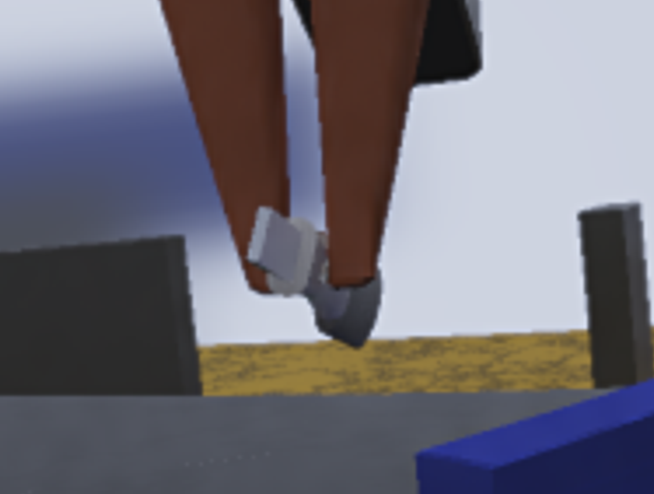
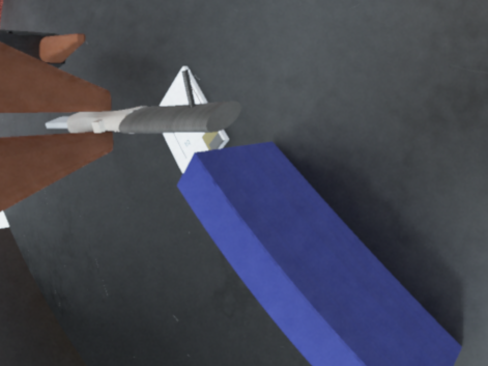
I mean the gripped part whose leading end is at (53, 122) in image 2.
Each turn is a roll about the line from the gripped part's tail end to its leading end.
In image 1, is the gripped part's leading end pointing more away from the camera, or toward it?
toward
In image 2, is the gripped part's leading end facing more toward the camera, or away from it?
away
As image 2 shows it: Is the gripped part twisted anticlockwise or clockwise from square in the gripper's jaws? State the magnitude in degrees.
anticlockwise, 17 degrees
